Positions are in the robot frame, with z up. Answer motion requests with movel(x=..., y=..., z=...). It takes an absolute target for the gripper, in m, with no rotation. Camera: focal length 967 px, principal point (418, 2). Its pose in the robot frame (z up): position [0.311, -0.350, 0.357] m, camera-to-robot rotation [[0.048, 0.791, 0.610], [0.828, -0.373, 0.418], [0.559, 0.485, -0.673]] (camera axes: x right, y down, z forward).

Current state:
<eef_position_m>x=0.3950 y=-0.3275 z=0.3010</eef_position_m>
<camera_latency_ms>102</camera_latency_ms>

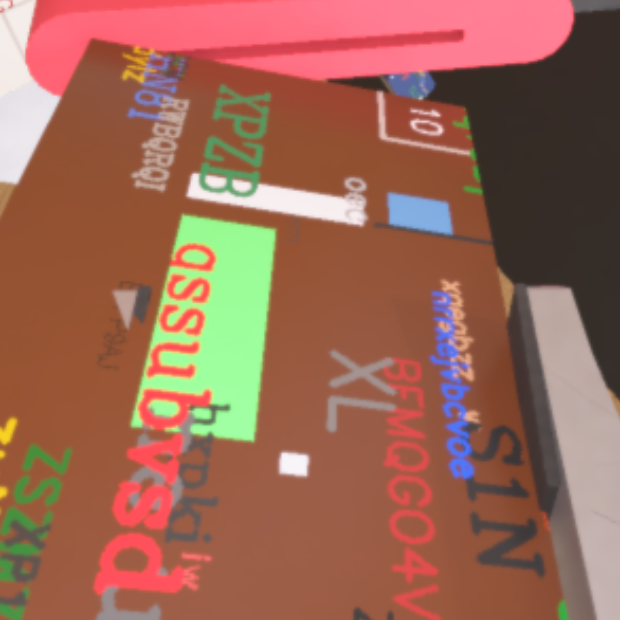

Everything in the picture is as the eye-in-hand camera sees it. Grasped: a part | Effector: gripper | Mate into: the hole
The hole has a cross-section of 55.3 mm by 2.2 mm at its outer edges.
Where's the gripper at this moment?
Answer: x=0.3950 y=-0.3275 z=0.3010
